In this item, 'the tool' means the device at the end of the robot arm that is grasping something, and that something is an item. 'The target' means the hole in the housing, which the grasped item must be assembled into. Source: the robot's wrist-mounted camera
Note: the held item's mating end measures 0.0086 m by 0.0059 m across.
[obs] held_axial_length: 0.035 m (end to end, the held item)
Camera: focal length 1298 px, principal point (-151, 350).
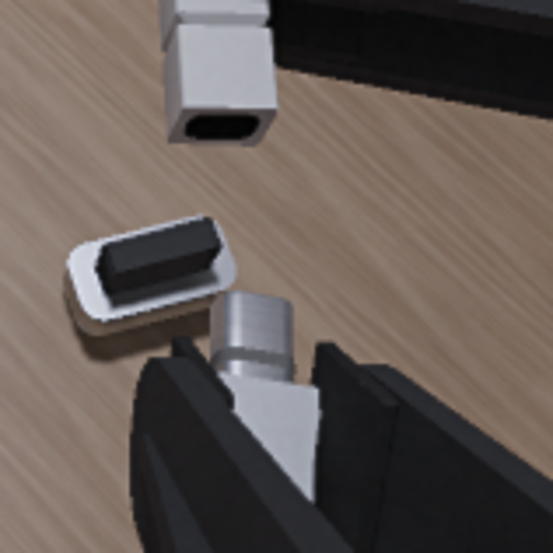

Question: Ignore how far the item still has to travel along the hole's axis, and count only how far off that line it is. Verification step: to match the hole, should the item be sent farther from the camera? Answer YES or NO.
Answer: YES
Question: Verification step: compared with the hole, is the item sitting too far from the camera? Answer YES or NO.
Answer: NO
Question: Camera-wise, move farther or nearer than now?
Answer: Farther
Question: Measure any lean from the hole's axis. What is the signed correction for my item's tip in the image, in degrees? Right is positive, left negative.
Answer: -4°
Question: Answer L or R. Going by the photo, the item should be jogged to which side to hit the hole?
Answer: L
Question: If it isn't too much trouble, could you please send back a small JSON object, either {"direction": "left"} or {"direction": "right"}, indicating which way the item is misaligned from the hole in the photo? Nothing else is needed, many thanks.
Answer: {"direction": "right"}
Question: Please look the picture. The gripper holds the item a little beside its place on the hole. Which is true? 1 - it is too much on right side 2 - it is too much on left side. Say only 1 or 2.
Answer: 1
